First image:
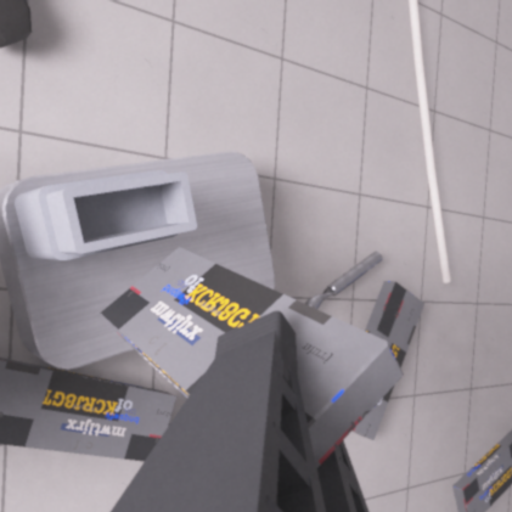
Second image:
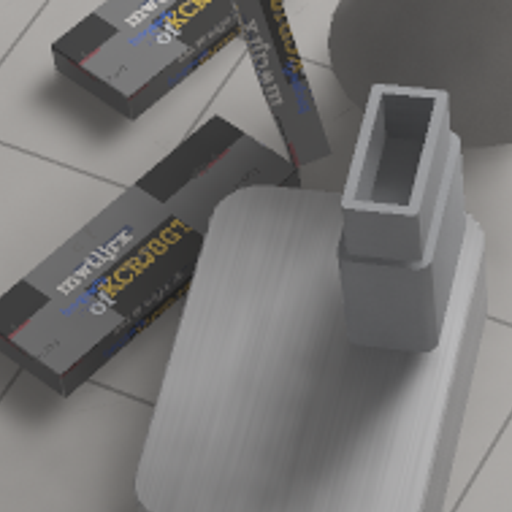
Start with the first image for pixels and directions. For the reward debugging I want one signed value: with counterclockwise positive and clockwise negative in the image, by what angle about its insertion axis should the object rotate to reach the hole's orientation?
-28°
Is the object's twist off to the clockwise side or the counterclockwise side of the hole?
counterclockwise
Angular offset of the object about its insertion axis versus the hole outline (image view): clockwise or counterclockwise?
counterclockwise
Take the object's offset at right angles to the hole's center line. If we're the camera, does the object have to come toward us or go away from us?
toward us
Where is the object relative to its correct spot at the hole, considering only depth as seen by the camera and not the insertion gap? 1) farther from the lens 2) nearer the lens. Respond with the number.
1
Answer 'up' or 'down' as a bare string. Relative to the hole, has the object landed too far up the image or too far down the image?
down
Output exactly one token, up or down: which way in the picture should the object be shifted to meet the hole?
up
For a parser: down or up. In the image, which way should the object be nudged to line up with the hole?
up
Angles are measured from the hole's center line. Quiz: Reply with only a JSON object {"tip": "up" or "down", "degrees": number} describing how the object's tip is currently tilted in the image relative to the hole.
{"tip": "up", "degrees": 11}
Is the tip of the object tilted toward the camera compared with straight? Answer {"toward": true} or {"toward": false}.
{"toward": false}
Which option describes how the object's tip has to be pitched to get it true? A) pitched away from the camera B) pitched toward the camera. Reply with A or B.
B
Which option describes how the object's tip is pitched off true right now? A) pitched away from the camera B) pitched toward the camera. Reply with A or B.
A
